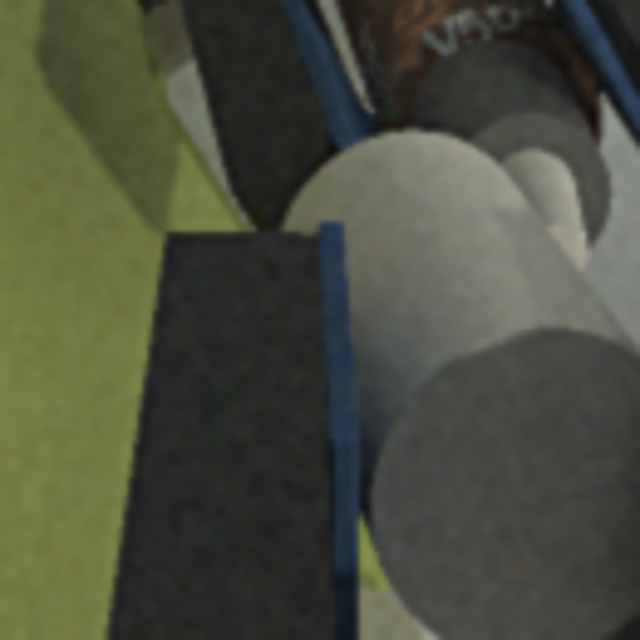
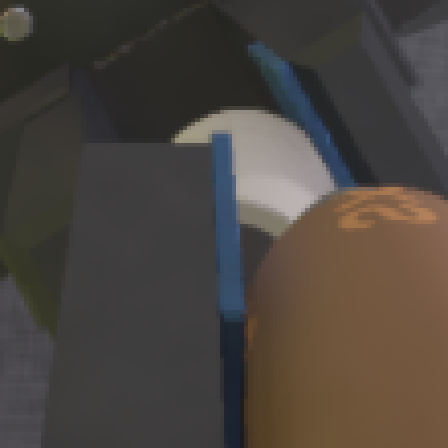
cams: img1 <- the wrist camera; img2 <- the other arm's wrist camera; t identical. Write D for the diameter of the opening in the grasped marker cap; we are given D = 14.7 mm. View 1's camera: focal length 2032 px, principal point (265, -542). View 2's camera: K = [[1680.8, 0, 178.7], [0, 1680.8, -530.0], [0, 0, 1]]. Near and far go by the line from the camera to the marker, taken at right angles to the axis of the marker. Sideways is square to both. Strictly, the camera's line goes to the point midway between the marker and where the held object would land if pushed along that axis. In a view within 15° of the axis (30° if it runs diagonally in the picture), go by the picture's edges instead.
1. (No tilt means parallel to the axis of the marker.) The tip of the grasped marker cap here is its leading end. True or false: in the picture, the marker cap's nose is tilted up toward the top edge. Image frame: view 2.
False

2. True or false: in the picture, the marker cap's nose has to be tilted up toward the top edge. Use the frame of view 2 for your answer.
True

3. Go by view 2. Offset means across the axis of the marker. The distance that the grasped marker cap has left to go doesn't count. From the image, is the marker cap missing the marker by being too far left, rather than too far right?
Yes

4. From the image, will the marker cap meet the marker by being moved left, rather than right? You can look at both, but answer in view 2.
No

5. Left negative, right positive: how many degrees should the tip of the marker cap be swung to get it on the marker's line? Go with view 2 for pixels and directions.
5.1°

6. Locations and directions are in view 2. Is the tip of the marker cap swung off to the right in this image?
No.

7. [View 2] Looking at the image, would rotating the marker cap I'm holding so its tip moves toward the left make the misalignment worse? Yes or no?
Yes

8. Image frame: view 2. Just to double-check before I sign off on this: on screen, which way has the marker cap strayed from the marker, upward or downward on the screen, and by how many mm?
Downward, 6.0 mm

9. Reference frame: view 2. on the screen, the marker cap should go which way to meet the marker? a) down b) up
b
